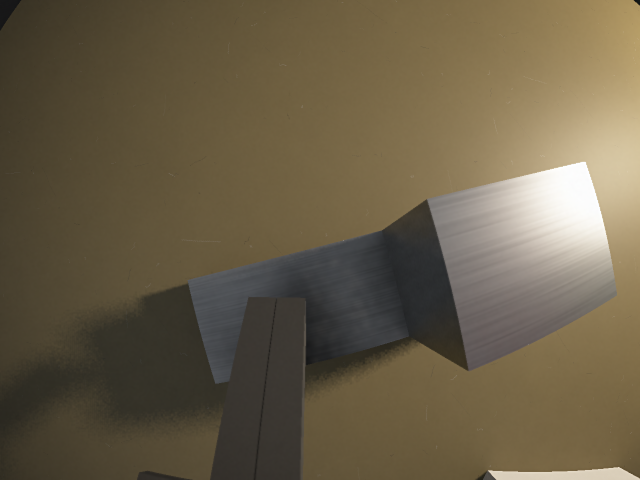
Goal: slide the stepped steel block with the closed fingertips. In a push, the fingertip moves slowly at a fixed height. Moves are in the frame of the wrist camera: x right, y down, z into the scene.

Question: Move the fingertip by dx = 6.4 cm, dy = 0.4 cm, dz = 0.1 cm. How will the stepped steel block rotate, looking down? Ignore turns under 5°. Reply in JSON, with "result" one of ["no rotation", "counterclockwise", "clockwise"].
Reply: {"result": "counterclockwise"}

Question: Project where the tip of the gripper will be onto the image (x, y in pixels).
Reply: [483, 319]

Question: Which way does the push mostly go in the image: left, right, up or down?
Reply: right

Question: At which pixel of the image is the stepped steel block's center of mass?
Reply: [440, 273]

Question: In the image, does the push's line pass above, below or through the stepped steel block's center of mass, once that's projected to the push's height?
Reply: Below it
